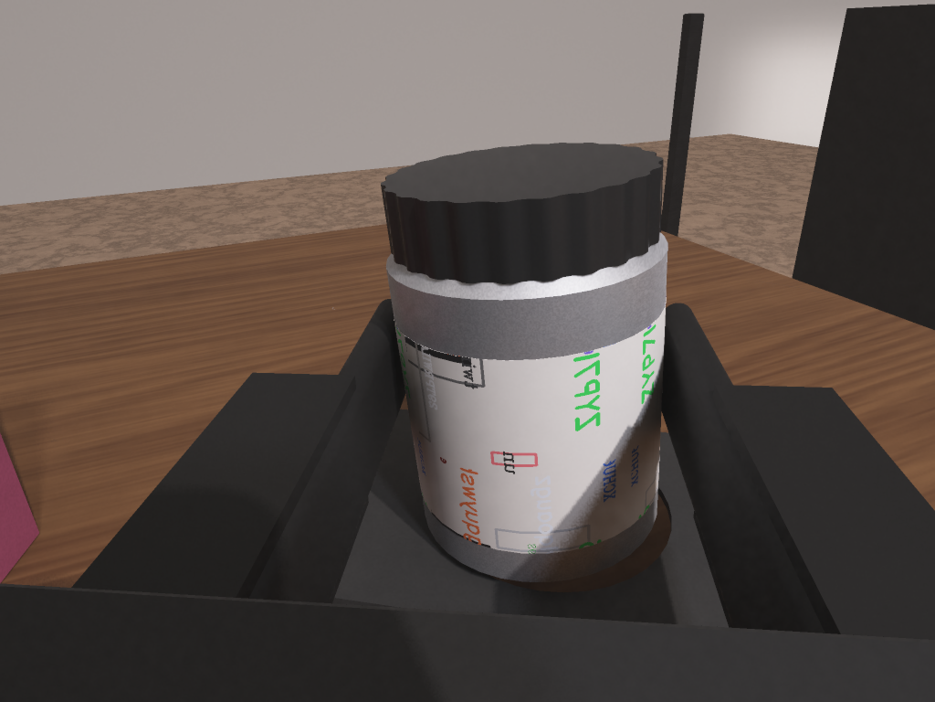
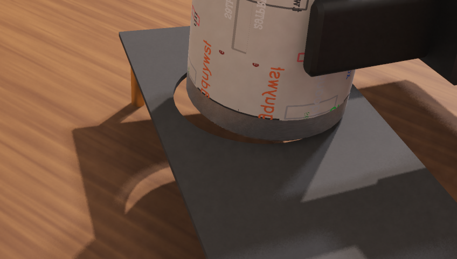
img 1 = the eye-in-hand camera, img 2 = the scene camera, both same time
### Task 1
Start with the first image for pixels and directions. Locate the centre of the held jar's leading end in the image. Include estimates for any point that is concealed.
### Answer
(538, 502)
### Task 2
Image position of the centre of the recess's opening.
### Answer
(551, 503)
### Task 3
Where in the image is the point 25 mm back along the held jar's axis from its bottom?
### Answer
(533, 403)
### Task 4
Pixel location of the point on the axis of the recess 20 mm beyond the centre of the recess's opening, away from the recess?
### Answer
(554, 426)
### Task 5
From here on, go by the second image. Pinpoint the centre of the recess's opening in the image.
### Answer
(255, 96)
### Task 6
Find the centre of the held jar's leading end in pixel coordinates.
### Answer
(265, 94)
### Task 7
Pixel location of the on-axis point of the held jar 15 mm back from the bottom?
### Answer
(272, 53)
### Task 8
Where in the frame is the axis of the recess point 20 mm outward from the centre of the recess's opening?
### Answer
(260, 38)
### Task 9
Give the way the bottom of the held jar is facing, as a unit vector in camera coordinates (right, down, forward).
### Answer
[-0.10, 0.79, 0.61]
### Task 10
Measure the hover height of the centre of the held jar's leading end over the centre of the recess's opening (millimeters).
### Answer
1.8
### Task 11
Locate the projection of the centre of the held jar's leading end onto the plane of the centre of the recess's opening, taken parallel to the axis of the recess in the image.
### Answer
(265, 99)
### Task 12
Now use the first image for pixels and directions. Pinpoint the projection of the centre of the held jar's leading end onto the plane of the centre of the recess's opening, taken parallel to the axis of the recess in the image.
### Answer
(538, 509)
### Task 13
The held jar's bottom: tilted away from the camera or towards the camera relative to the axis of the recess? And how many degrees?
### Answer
0.8° away
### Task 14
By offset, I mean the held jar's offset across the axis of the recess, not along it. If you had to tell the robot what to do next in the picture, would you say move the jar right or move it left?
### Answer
I'd say move it right.
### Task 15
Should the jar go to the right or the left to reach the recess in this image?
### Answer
The right
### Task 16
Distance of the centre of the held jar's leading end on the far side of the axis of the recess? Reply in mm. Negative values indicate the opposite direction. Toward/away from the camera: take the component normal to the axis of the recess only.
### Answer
-2.2
